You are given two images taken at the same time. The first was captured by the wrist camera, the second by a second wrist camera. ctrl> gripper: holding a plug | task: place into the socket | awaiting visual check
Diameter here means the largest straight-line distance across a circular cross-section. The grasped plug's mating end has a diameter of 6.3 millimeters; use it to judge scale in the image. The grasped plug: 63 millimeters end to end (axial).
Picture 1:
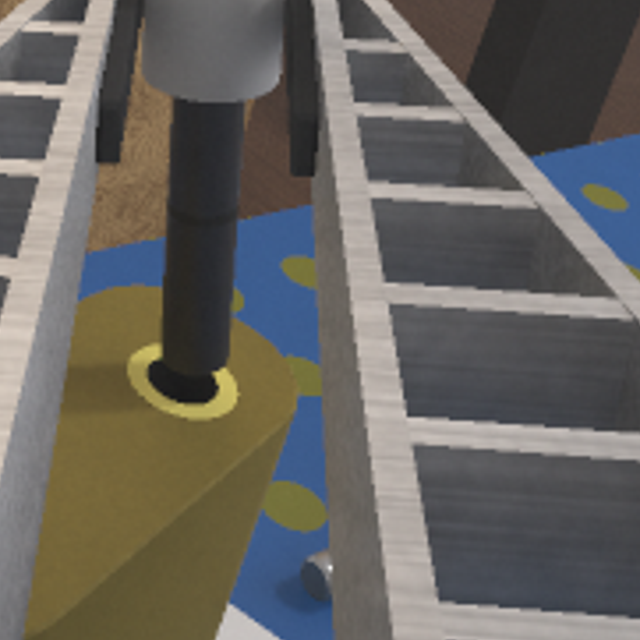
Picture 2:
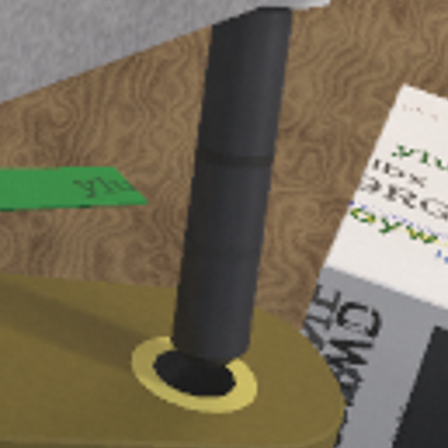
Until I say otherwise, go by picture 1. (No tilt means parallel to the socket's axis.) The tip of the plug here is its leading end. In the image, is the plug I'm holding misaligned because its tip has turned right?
Yes

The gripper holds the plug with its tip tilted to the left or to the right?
The tip is tilted to the right.
